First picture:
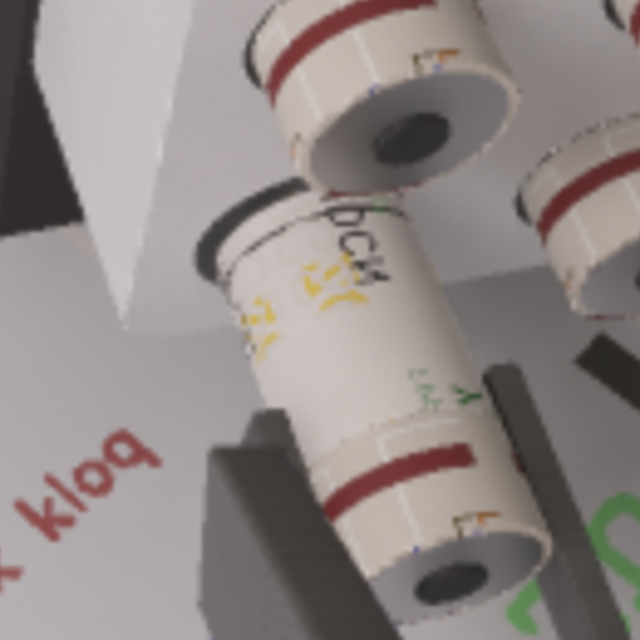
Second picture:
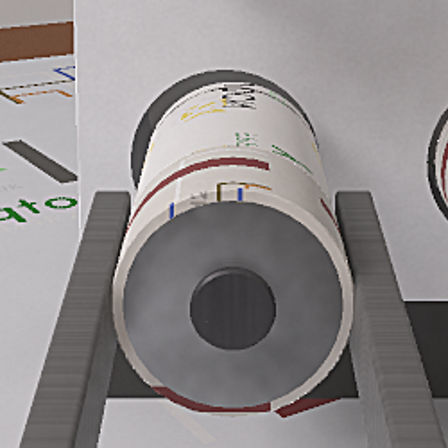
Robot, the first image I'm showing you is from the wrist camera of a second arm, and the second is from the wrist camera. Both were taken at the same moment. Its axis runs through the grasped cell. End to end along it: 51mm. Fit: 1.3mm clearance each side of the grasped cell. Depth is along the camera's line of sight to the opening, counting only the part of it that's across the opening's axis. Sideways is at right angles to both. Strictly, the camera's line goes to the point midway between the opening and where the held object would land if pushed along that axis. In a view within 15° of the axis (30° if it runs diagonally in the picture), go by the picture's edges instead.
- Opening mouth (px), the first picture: [298, 231]
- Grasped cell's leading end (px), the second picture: [232, 165]
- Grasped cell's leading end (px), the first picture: [309, 238]
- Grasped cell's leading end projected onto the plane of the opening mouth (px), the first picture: [306, 230]
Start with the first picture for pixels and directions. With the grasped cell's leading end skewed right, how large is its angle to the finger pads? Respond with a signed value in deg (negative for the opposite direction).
0
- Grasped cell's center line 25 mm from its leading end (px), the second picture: [232, 223]
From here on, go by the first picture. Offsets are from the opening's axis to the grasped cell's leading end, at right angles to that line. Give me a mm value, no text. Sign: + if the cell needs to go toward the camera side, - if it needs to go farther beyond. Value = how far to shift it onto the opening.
0.6
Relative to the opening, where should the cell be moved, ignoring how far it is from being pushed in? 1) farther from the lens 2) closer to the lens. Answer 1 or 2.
2
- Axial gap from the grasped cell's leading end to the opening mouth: 1.2 mm
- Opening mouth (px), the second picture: [224, 161]
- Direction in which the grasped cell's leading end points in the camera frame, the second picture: [0.00, -0.18, 0.98]
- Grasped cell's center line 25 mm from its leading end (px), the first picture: [376, 400]
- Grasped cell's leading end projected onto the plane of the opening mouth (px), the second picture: [232, 163]
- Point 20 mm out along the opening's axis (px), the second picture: [223, 206]
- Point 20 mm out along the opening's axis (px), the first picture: [350, 360]
